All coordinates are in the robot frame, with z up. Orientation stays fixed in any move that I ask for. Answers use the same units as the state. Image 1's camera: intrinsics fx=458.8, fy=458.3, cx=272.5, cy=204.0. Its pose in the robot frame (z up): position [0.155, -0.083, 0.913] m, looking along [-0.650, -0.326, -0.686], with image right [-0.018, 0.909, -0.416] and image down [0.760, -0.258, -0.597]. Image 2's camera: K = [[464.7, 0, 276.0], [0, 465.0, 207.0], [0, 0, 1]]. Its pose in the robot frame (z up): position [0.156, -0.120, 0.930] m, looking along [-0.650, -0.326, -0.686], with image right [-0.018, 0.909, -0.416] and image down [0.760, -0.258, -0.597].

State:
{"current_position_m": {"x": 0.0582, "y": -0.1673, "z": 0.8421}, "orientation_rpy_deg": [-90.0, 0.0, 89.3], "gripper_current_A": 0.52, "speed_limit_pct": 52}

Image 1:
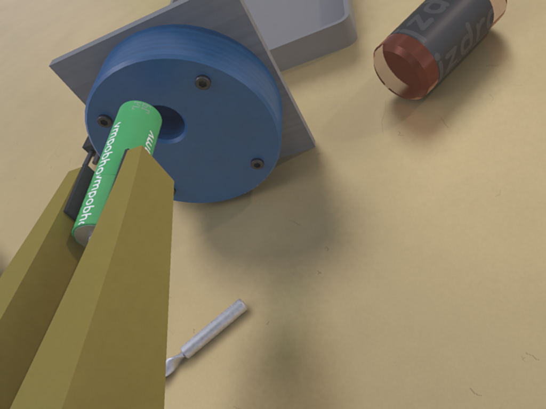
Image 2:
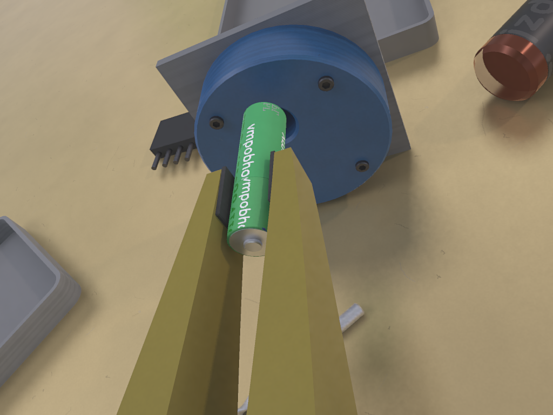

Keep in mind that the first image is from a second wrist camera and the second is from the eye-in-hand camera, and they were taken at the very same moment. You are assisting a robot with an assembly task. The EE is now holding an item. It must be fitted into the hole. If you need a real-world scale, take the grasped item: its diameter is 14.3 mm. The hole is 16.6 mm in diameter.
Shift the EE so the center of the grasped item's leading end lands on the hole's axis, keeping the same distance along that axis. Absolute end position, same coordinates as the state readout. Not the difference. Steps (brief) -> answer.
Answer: Now at {"x": 0.0582, "y": -0.1673, "z": 0.8421}
Move by {"x": 0.0000, "y": -0.0035, "z": -0.0136}
x: 0.0582 + 0.0000 = 0.0582
y: -0.1673 - 0.0035 = -0.1708
z: 0.8421 - 0.0136 = 0.8285
Answer: {"x": 0.0582, "y": -0.1708, "z": 0.8285}
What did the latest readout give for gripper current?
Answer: 0.52 A
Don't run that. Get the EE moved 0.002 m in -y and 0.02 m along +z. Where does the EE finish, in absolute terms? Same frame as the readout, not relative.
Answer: {"x": 0.0582, "y": -0.1693, "z": 0.8621}
